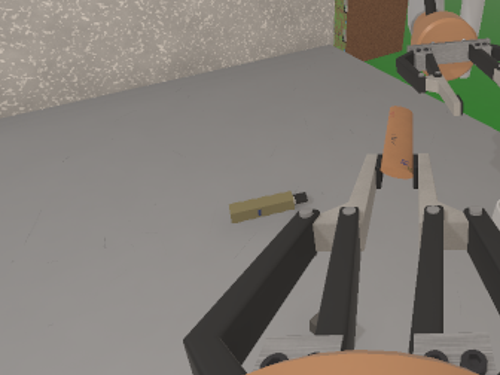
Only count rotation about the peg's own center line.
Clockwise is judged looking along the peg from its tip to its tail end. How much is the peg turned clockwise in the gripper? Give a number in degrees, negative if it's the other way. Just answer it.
-16
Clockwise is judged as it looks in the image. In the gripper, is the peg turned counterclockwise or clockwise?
clockwise
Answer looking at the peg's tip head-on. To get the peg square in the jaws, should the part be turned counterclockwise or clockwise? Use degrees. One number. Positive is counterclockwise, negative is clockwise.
-16
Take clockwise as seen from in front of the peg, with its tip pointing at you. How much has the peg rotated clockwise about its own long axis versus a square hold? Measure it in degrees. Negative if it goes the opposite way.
-16
